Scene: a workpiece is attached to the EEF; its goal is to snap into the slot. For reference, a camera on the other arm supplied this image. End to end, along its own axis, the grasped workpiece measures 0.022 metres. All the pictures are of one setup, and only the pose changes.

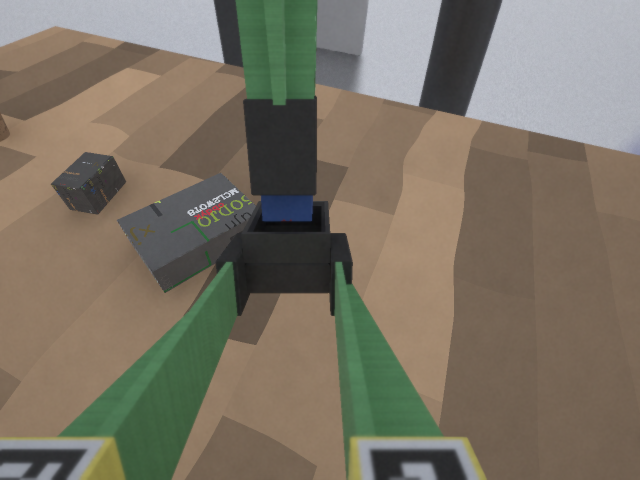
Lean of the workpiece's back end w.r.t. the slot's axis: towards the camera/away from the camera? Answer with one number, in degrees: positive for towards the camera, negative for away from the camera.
0
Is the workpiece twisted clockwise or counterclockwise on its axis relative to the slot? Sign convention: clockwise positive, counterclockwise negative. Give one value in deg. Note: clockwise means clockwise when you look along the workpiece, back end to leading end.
0
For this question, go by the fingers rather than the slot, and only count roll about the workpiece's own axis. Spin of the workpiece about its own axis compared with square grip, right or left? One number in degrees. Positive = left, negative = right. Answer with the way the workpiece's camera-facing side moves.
0
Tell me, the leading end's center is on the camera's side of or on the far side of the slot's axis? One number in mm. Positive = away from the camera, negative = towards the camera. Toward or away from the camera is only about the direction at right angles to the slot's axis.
0.0
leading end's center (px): [289, 211]
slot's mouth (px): [290, 215]
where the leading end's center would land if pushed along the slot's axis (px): [290, 215]
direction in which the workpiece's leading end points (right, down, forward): [0.00, 0.91, 0.42]

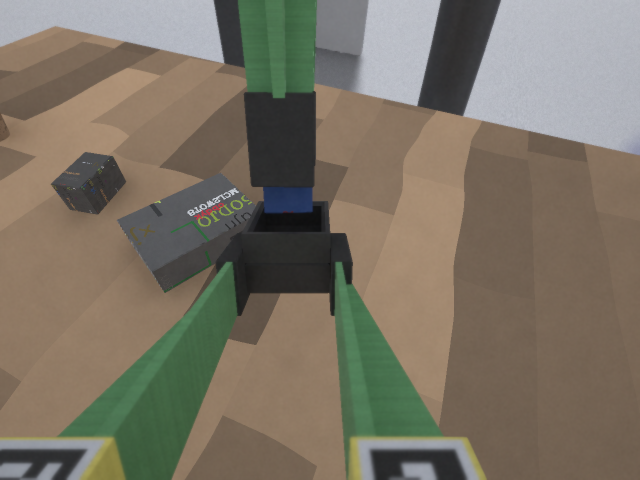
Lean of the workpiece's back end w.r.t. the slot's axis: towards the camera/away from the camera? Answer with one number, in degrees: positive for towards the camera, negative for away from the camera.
0
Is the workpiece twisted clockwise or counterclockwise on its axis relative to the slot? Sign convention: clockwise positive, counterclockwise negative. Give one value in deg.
-5
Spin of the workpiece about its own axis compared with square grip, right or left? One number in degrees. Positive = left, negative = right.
-5
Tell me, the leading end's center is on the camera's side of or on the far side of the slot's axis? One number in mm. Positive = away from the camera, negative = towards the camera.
4.9
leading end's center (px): [288, 203]
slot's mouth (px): [290, 215]
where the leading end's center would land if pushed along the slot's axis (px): [289, 211]
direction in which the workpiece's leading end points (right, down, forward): [-0.01, 0.91, 0.42]

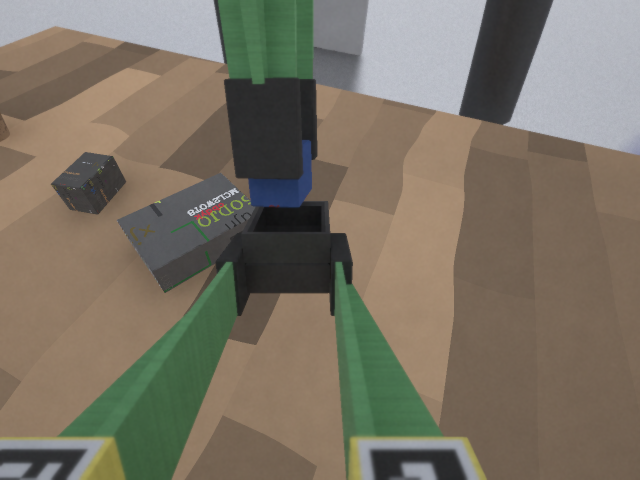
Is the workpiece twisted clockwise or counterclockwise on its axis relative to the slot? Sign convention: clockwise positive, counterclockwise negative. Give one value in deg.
10
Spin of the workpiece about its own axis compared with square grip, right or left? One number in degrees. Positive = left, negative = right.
1
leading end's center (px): [283, 197]
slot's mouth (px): [290, 215]
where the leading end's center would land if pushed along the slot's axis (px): [284, 215]
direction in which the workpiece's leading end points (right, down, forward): [0.02, 0.91, 0.42]
